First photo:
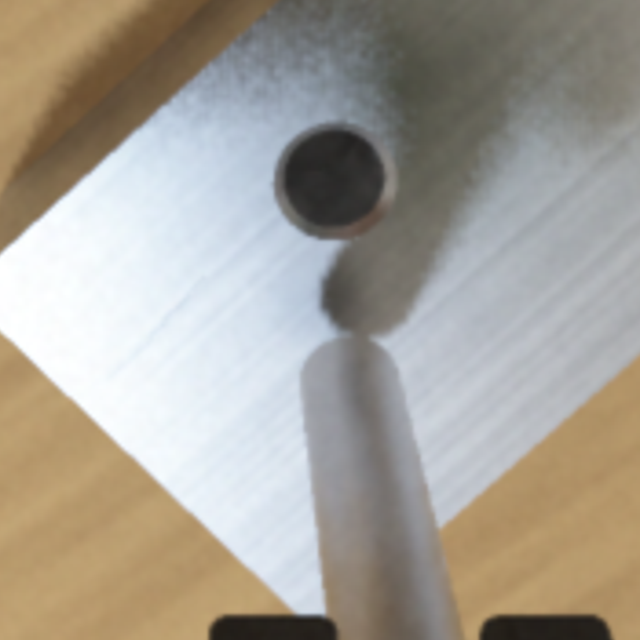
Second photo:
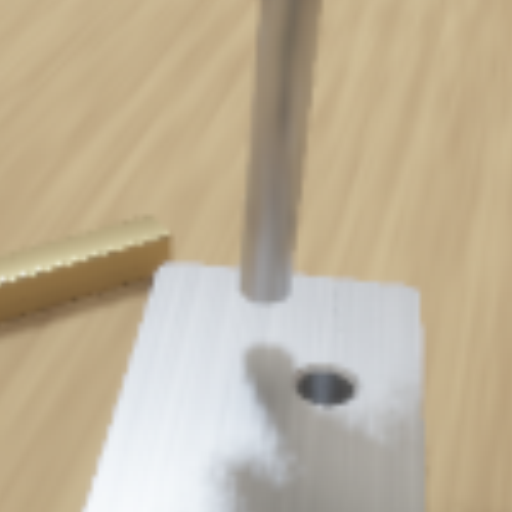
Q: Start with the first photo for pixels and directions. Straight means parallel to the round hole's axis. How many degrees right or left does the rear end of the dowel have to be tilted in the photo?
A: 3° right.
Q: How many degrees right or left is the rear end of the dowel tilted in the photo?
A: 3° left.
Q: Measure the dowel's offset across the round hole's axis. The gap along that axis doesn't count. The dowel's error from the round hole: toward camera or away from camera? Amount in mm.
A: Away from camera, 15 mm.
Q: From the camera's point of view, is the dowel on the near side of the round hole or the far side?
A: The far side.
